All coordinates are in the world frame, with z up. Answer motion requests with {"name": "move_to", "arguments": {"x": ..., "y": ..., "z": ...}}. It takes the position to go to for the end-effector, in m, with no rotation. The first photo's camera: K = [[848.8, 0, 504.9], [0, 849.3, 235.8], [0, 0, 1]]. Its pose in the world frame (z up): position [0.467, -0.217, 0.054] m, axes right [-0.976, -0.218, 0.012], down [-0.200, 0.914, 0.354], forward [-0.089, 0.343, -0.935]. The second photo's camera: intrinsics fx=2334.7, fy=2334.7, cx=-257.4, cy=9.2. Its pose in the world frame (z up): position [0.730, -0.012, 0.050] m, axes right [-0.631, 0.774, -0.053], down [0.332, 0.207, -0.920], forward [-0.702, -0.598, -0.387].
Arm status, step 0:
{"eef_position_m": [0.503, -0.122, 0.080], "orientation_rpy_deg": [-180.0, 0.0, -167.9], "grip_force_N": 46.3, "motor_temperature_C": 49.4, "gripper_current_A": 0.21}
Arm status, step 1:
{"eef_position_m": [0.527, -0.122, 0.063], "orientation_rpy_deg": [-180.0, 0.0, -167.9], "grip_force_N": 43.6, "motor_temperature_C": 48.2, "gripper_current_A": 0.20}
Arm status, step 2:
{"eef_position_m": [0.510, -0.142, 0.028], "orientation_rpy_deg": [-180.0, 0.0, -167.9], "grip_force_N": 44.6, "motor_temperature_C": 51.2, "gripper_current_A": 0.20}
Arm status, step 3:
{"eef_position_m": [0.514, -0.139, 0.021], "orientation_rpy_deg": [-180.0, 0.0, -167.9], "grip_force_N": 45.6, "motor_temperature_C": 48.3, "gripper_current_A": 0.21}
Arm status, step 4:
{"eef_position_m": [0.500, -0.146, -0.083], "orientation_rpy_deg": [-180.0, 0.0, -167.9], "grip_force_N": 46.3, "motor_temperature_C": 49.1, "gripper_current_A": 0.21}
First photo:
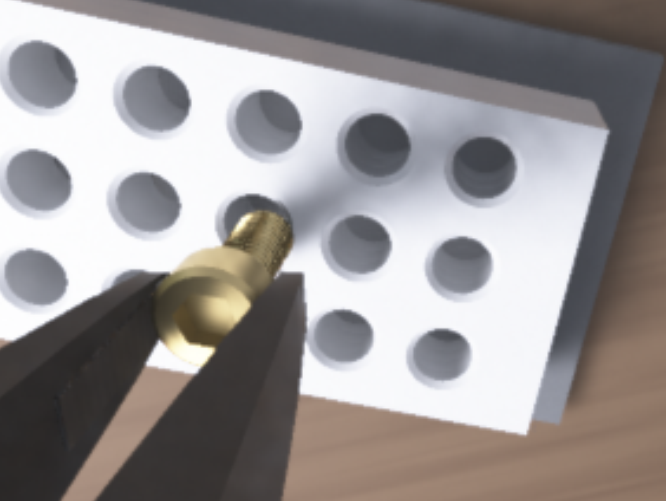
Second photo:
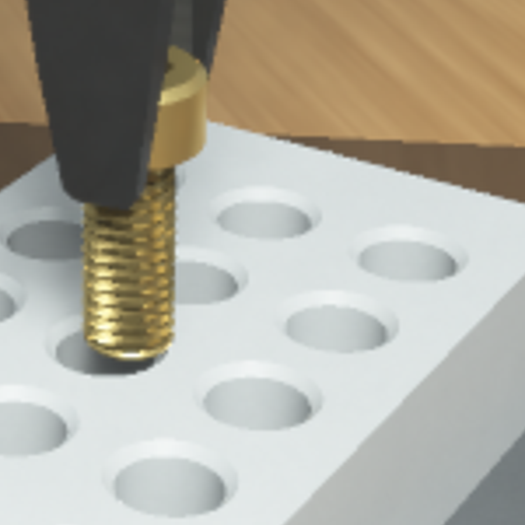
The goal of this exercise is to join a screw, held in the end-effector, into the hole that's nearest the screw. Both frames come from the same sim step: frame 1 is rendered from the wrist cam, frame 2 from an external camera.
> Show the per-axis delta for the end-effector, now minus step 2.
[-0.010, -0.004, -0.111]
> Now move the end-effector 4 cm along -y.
{"name": "move_to", "arguments": {"x": 0.500, "y": -0.186, "z": -0.083}}
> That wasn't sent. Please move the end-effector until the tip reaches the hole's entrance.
{"name": "move_to", "arguments": {"x": 0.503, "y": -0.148, "z": -0.083}}
